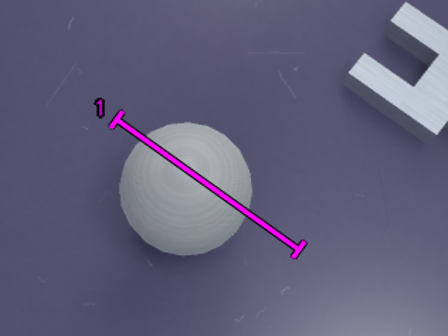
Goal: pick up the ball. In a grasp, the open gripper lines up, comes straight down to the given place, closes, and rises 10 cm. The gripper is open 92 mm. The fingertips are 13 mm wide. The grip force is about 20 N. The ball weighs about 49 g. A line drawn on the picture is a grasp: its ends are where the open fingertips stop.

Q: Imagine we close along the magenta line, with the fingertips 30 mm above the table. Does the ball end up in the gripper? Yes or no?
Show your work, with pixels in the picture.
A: Open fingertips: (116, 119) and (298, 249)
Way in: clear.
The fingers overlap it by 24 mm from their tips.
Width at the pads: 52 mm
Once gripped, the pads press on it about 10° from head-on.
Weight: about 49 g
Center of mass: (185, 189), 6 mm horizontally from the middle of where it's gripped
The pads can hold that.
Answer: Yes
